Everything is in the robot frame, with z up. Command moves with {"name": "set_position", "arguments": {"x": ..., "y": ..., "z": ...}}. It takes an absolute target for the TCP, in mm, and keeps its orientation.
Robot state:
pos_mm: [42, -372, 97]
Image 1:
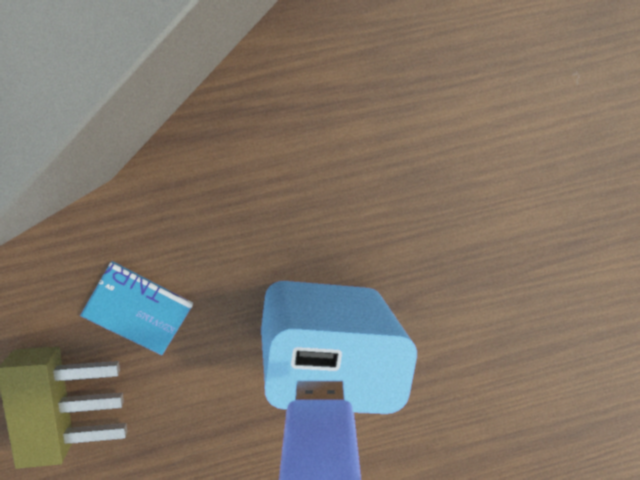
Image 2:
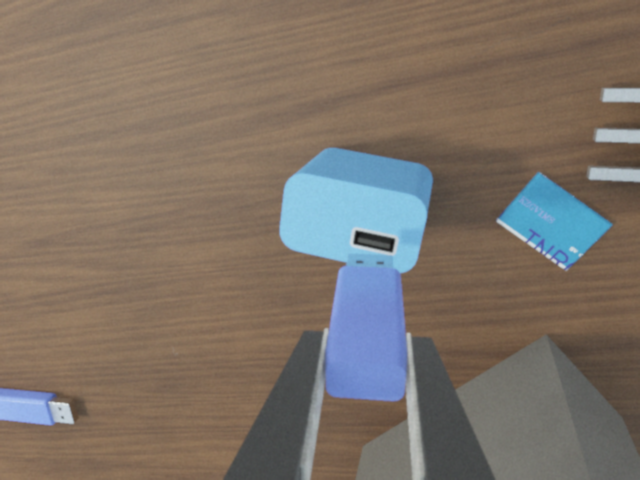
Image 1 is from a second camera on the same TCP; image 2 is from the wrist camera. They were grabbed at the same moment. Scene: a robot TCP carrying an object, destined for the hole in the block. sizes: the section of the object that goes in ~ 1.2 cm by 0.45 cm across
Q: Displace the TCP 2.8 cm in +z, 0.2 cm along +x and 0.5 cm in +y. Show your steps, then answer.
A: Now at [42, -372, 97]
Move by [2, 5, 28]
x: 42 + 2 = 44
y: -372 + 5 = -367
z: 97 + 28 = 125
=> {"name": "set_position", "arguments": {"x": 44, "y": -367, "z": 125}}

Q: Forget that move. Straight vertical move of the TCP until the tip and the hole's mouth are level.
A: {"name": "set_position", "arguments": {"x": 42, "y": -372, "z": 82}}
